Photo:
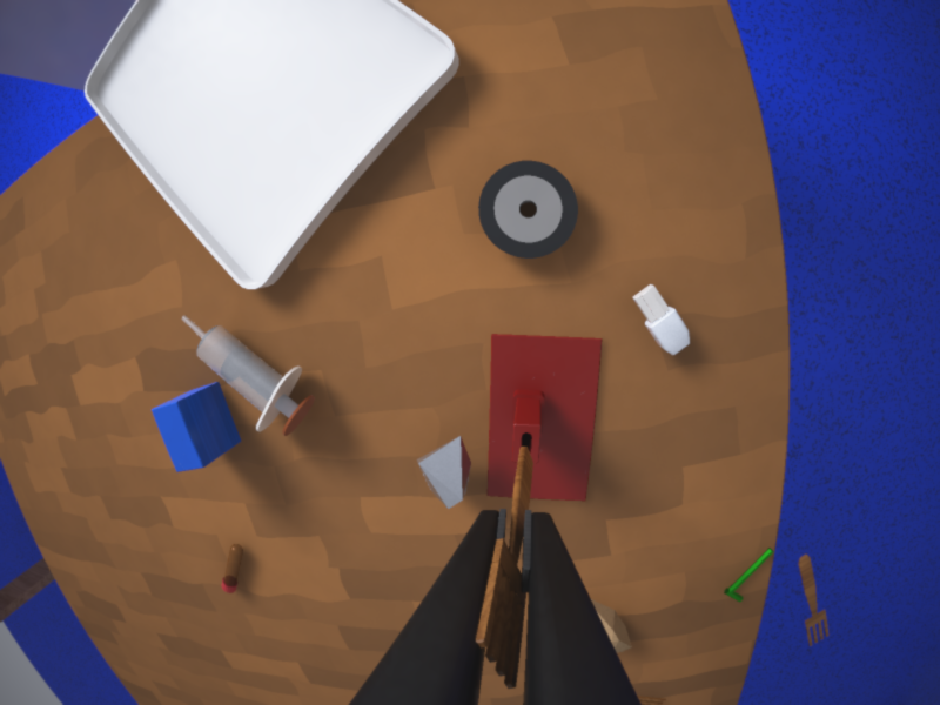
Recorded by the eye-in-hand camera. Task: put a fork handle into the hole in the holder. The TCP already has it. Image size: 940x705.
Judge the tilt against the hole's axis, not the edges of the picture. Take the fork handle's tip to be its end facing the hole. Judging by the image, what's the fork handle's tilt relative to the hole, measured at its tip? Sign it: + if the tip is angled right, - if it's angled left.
2°
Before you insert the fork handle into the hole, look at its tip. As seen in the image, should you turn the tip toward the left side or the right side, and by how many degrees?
The left side, 2 degrees
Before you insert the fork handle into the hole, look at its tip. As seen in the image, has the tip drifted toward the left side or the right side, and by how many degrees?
The right side, 2 degrees
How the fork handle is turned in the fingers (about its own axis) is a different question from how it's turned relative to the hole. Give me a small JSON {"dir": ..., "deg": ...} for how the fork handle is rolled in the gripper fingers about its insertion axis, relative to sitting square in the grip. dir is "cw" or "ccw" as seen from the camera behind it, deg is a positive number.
{"dir": "ccw", "deg": 25}
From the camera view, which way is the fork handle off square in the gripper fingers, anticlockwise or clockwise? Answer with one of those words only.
anticlockwise
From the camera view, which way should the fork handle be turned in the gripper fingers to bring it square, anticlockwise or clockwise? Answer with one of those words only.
clockwise
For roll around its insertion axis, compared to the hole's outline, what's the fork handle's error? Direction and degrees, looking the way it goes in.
Counterclockwise 25°
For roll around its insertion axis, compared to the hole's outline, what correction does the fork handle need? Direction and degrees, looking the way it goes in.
Clockwise 25°
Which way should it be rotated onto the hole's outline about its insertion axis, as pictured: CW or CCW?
CW
